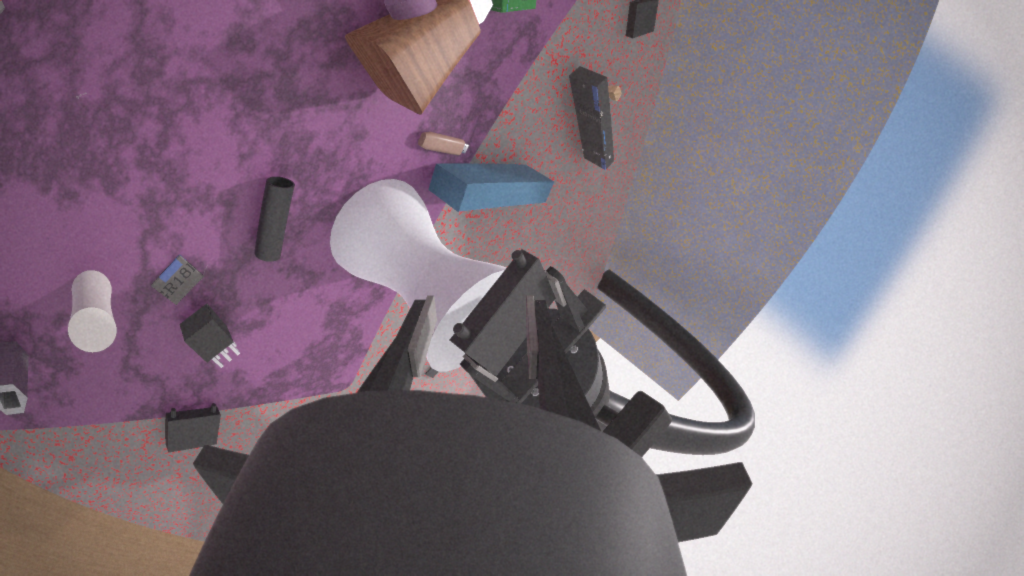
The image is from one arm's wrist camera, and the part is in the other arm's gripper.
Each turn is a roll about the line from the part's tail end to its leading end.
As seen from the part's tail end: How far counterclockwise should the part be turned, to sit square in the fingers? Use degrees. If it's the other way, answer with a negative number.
6
